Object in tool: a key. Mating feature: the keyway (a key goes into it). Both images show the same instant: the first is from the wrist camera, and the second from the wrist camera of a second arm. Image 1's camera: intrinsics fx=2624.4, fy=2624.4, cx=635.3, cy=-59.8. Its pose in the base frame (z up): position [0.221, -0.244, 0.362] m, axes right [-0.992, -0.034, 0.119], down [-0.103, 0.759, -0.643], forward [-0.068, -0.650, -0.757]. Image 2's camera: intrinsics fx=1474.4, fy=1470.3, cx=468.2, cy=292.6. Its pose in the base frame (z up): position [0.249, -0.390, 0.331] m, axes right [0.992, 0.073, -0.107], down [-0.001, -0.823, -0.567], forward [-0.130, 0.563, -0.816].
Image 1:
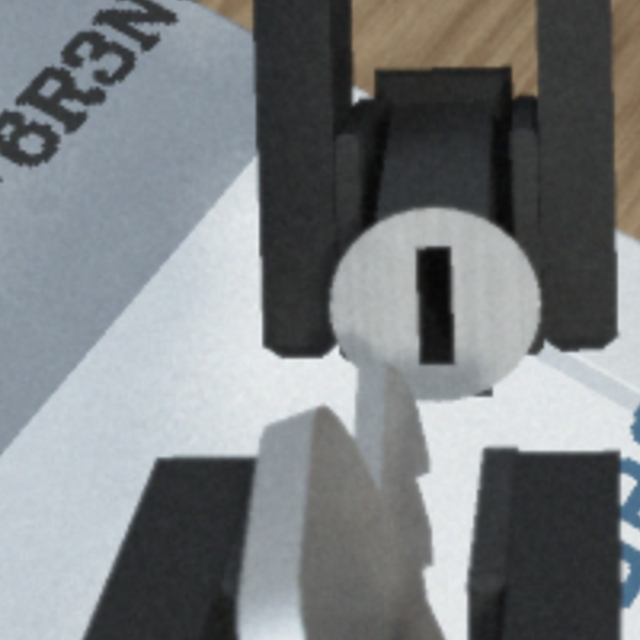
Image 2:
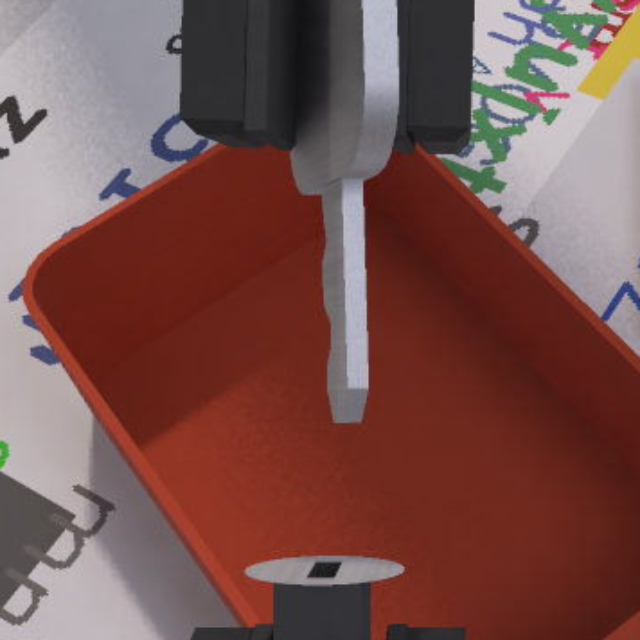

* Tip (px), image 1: (396, 396)
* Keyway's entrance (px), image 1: (435, 306)
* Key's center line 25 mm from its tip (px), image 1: (389, 622)
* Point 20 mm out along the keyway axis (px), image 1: (423, 442)
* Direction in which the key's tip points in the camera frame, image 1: [-0.07, -0.31, 0.95]
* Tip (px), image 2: (347, 422)
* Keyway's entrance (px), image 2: (324, 570)
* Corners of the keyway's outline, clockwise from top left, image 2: (316, 561), (342, 561), (334, 579), (305, 579)
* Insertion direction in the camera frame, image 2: [0.00, 1.00, -0.01]
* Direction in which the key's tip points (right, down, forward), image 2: [0.03, 1.00, -0.05]
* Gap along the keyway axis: 12.9 mm
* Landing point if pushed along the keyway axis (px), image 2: (347, 569)
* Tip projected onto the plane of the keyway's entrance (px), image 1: (406, 311)

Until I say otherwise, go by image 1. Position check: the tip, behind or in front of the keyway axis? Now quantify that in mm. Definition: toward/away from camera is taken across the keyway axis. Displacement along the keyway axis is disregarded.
Behind, 0.6 mm

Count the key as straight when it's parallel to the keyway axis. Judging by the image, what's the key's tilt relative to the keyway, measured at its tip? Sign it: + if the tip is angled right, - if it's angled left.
-2°

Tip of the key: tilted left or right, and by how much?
Left by 2°

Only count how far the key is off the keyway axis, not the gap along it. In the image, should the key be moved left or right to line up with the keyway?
Right

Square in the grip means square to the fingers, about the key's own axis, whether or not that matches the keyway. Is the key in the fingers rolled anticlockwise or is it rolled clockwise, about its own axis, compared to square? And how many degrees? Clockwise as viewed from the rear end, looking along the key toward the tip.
Anticlockwise, 19 degrees

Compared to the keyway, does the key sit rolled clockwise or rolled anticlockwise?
Anticlockwise

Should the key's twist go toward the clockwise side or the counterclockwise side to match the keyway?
clockwise

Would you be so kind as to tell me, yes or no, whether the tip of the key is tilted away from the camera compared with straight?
No

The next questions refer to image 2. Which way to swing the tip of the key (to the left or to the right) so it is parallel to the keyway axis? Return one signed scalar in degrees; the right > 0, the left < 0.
-2

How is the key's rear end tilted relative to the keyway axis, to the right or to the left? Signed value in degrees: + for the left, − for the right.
+2
